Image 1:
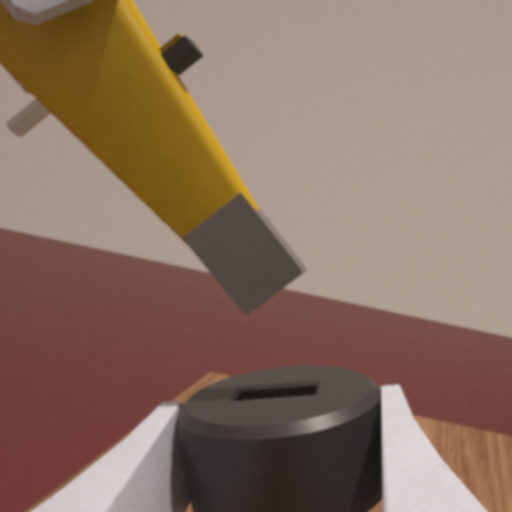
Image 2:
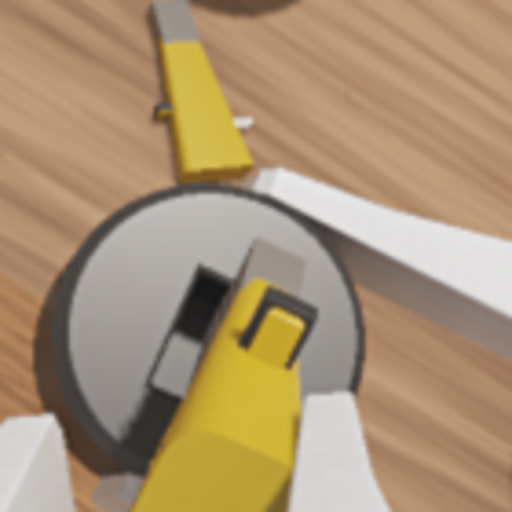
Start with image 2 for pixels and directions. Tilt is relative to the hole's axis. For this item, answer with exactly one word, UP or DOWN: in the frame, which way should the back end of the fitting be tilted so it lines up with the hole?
UP
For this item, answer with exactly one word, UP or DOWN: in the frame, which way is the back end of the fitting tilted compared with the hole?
DOWN
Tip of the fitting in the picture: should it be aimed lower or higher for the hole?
lower
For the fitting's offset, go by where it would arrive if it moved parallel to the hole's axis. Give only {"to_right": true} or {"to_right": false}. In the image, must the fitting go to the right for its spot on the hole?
{"to_right": false}
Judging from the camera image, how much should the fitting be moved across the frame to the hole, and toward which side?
1 mm toward the left
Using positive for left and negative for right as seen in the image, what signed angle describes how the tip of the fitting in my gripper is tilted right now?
-16°
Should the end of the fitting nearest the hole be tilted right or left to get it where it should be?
left
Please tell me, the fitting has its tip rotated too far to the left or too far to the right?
Too far to the right.
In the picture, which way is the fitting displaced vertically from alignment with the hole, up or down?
Up
